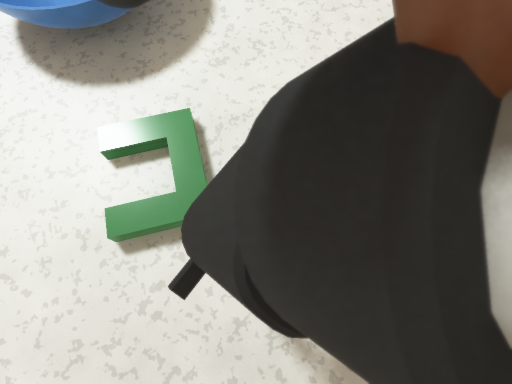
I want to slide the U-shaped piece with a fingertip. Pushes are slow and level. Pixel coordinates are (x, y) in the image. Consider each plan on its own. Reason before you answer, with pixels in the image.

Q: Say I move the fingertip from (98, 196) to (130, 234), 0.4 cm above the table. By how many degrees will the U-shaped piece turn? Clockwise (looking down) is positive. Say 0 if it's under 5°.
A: Center of mass: (162, 169)
Looking along the push, its line passes 5.0 cm right of the center of mass.
Pushing on the right turns it counterclockwise.
Answer: -29

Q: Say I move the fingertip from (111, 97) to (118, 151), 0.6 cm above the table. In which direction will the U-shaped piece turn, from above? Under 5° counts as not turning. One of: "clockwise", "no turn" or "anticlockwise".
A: Center of mass: (162, 169)
Looking along the push, its line passes 3.3 cm right of the center of mass.
Pushing on the right turns it counterclockwise.
Answer: anticlockwise

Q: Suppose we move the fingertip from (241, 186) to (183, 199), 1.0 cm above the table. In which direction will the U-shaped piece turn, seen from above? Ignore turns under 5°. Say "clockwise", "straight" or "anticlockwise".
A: Center of mass: (162, 169)
Looking along the push, its line passes 3.0 cm left of the center of mass.
Pushing on the left turns it clockwise.
Answer: clockwise

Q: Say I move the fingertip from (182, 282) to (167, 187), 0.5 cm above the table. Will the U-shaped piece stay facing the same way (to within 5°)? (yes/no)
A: Center of mass: (162, 169)
Looking along the push, its line passes 0.1 cm right of the center of mass.
That leaves almost no lever to turn it.
Answer: yes

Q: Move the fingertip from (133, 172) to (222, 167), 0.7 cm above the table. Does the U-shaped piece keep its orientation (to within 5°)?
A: Center of mass: (162, 169)
Looking along the push, its line passes 0.1 cm right of the center of mass.
That leaves almost no lever to turn it.
Answer: Yes.

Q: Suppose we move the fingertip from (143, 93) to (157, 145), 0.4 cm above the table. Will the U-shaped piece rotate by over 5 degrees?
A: Center of mass: (162, 169)
Looking along the push, its line passes 0.1 cm left of the center of mass.
That leaves almost no lever to turn it.
Answer: No

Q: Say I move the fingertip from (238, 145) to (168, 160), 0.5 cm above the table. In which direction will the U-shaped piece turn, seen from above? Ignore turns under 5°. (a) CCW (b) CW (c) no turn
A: Center of mass: (162, 169)
Looking along the push, its line passes 0.8 cm right of the center of mass.
Pushing on the right turns it counterclockwise.
Answer: a

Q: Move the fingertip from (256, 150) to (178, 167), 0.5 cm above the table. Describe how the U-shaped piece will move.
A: Center of mass: (162, 169)
The line of the push goes through the center of mass.
That leaves almost no lever to turn it.
Answer: It slides along with almost no turn.
